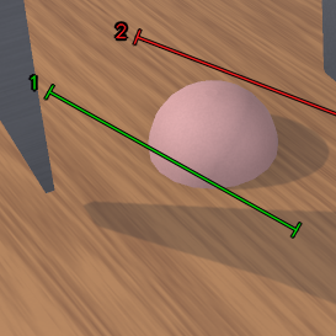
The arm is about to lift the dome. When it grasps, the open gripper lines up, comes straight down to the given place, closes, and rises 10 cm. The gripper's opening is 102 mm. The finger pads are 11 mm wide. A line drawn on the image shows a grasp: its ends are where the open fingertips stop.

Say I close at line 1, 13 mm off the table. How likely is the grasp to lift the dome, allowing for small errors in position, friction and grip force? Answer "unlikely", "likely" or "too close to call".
unlikely
